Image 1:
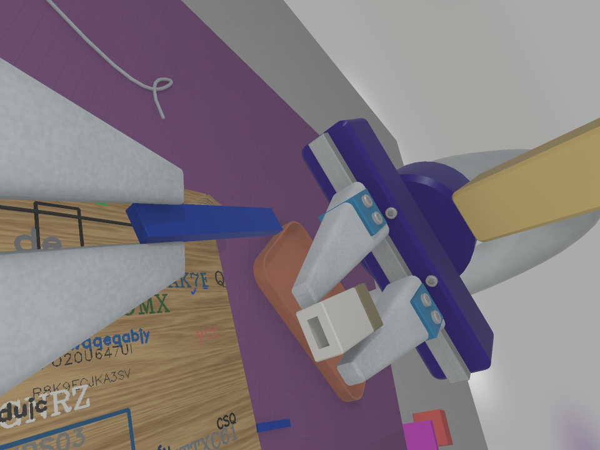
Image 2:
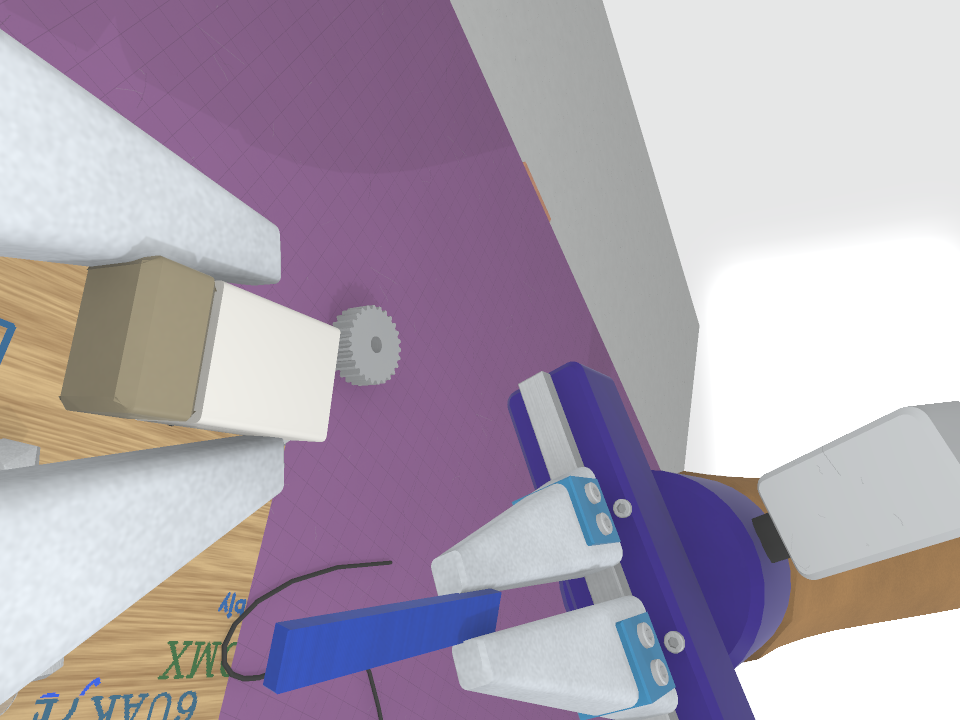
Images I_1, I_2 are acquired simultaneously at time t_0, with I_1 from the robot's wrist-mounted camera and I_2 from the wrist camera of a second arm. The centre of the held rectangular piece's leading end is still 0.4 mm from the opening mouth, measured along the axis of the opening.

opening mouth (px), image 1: (318,332)
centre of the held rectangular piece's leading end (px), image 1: (274,221)
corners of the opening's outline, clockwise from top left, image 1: (306,320), (317,316), (329,345), (318,349)
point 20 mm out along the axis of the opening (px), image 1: (273,357)
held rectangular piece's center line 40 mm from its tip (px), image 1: (174,222)
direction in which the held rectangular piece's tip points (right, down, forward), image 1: [0.46, -0.02, 0.89]
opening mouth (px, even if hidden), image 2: (304,384)
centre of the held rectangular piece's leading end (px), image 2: (275,658)
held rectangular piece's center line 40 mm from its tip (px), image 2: (463,616)
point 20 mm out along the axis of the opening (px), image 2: (387,406)
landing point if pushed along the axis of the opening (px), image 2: (272,658)
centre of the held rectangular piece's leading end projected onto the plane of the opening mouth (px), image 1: (274,221)

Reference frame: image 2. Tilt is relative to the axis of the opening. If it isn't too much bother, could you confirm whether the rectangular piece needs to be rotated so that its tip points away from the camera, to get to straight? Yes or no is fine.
No

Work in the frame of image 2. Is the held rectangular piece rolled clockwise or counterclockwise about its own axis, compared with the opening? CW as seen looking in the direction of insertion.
counterclockwise

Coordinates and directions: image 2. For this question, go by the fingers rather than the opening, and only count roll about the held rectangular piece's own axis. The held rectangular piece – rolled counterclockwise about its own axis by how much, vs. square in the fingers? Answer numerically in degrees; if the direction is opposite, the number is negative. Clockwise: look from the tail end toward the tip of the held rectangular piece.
31.7

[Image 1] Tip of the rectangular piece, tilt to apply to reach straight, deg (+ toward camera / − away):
8.8°
